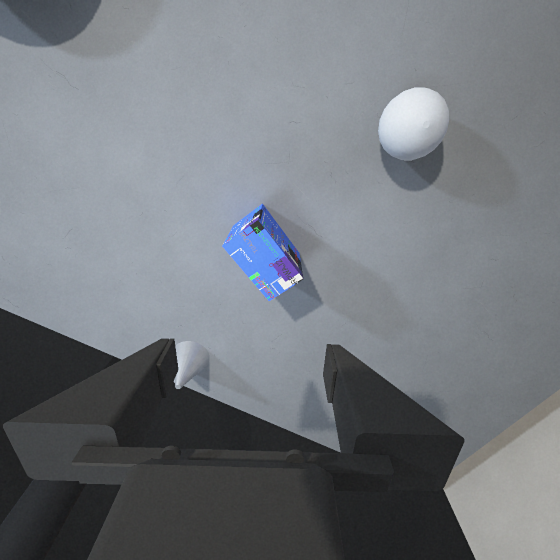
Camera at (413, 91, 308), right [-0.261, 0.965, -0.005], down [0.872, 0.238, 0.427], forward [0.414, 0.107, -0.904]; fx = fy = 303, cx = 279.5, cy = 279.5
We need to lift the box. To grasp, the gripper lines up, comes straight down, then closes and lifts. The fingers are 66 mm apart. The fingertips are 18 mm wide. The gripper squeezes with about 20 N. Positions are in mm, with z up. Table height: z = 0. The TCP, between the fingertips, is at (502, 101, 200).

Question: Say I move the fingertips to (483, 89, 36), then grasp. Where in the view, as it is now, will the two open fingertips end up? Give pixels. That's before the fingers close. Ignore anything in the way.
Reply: (222, 218) and (295, 220)

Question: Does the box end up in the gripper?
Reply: No.

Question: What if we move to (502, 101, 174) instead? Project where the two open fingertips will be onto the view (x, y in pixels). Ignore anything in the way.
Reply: (192, 322) and (318, 326)

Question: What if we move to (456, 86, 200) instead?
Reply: (151, 253) and (325, 259)

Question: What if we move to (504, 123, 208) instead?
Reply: (222, 380) and (373, 385)

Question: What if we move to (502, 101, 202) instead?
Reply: (175, 357) and (325, 362)
